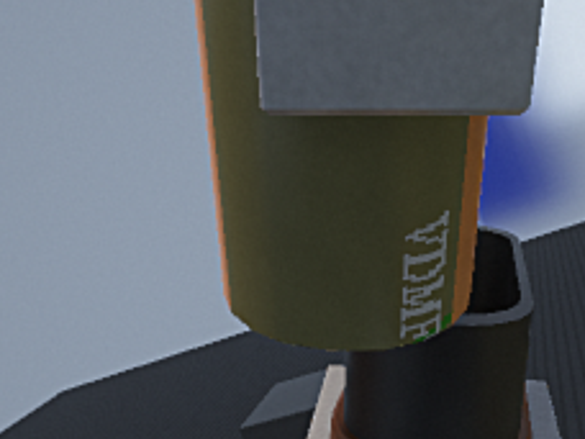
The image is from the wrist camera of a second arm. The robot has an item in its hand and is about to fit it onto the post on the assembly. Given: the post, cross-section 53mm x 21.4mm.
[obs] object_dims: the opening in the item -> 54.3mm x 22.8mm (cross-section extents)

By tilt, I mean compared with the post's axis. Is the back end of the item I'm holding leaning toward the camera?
Yes.
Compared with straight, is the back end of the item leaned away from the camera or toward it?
Toward the camera
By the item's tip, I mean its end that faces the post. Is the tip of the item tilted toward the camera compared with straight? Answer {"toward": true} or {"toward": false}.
{"toward": false}
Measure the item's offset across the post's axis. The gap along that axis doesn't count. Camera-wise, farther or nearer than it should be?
Nearer
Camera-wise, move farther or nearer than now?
Farther
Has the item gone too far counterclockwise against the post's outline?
Yes
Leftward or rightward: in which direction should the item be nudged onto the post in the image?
Rightward
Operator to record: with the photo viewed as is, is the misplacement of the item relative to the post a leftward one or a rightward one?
Leftward
